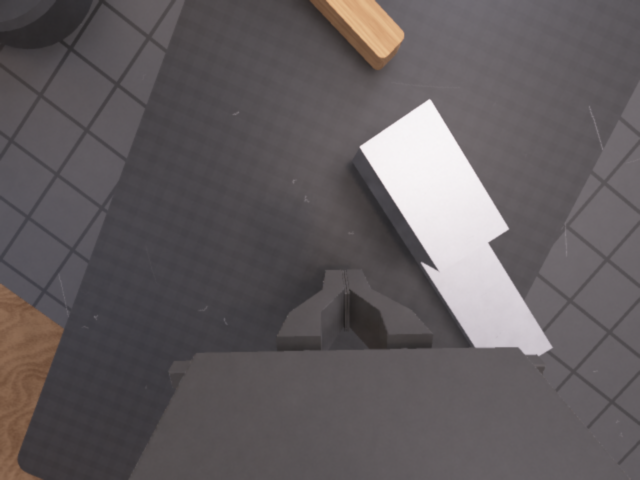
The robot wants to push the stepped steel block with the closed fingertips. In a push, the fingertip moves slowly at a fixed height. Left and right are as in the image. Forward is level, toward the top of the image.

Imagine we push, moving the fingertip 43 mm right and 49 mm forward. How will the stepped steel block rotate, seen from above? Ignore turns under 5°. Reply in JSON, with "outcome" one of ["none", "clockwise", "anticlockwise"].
{"outcome": "clockwise"}

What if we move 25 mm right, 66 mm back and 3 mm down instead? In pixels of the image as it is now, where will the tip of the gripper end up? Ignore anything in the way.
(385, 398)
